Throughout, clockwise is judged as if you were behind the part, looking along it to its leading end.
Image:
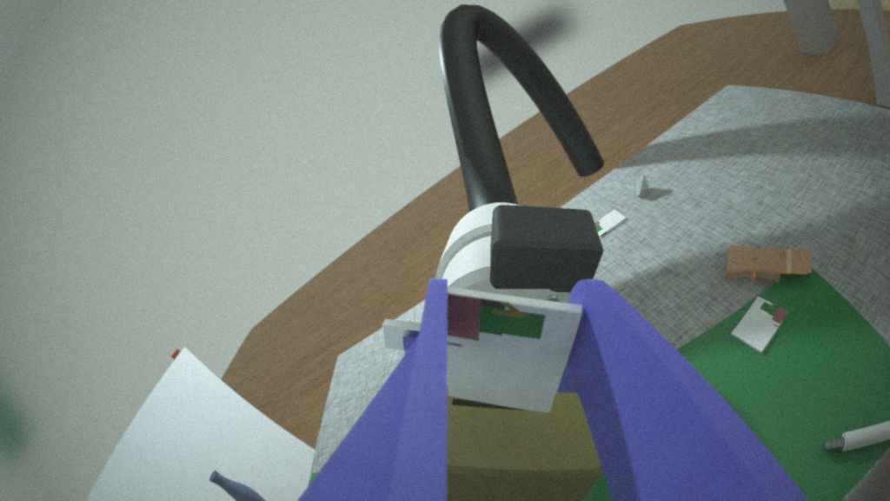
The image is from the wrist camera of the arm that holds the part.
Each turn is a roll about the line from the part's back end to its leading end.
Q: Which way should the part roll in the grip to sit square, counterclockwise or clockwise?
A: counterclockwise
